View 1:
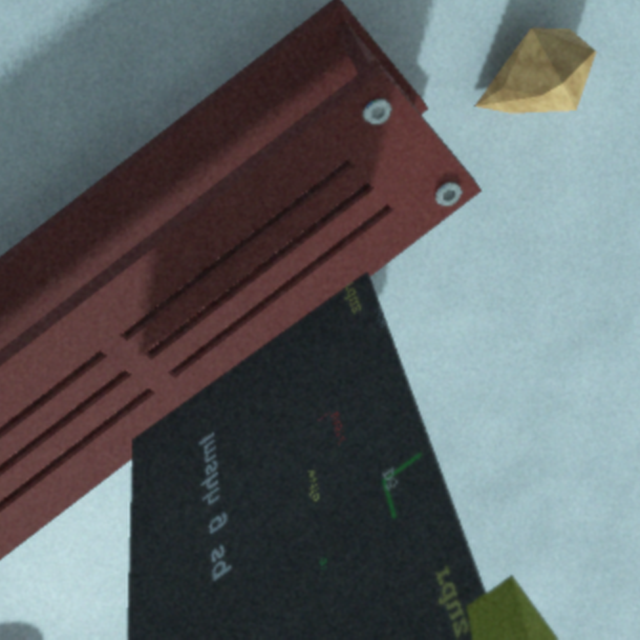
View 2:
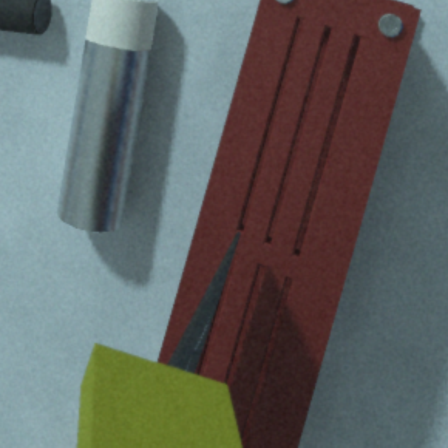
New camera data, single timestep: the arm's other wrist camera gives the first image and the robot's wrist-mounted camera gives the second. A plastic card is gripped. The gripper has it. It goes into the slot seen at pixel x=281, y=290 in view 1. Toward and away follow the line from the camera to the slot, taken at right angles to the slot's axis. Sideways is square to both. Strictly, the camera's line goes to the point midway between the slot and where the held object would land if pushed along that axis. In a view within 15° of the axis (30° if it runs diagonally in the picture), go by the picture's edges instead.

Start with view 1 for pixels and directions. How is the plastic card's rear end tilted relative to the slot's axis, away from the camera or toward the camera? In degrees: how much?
Toward, 1°
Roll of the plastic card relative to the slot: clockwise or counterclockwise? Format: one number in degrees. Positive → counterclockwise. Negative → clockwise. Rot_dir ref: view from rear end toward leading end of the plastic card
-2
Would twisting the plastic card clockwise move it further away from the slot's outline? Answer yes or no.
Yes
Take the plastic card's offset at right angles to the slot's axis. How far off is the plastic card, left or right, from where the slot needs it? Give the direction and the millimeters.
7.9 mm left
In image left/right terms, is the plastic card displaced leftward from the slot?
Yes
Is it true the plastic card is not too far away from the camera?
No
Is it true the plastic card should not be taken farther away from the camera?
Yes
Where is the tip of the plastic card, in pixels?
(250, 355)
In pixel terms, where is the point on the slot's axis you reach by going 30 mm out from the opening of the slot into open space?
(308, 415)
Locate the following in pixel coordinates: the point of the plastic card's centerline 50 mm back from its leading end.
(292, 636)
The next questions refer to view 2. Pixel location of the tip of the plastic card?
(203, 341)
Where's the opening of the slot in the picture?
(203, 360)
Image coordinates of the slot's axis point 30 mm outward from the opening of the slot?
(167, 437)
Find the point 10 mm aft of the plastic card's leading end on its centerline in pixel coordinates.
(192, 364)
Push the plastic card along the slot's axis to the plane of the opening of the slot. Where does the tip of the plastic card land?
(212, 322)
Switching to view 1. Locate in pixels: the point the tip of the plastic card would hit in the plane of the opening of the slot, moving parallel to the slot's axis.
(245, 320)
